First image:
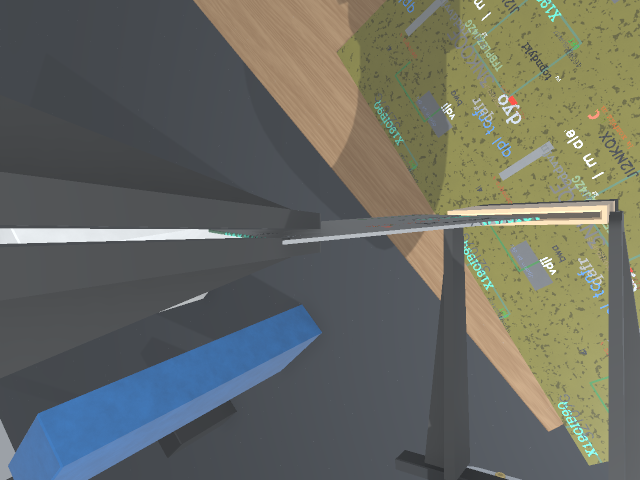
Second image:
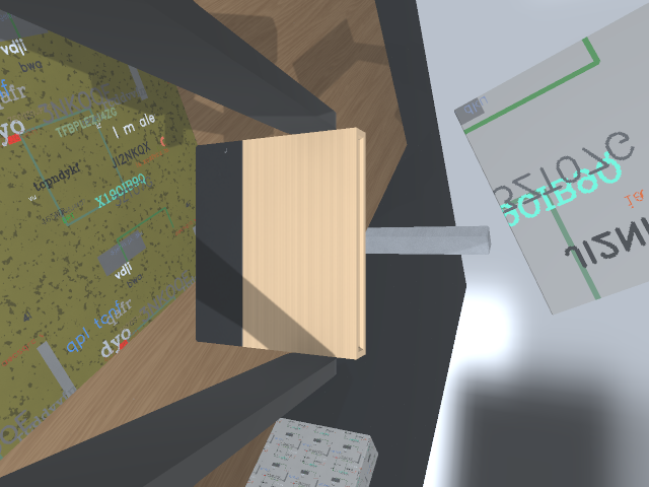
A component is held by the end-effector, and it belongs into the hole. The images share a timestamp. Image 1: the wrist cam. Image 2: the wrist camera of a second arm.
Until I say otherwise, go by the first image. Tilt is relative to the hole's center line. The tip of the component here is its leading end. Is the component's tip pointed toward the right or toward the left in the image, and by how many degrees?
Toward the right, 24.2°
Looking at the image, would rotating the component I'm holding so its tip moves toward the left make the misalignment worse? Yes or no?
No
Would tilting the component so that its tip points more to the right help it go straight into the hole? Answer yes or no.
no
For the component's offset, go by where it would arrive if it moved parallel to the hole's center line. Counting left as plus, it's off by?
8.6 mm
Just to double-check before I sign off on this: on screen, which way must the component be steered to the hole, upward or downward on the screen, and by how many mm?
Downward, 2.2 mm
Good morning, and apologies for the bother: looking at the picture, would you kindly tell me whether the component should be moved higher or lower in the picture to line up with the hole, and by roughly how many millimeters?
Lower, by 2.2 mm
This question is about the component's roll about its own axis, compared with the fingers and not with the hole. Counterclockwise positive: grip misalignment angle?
-3.1°
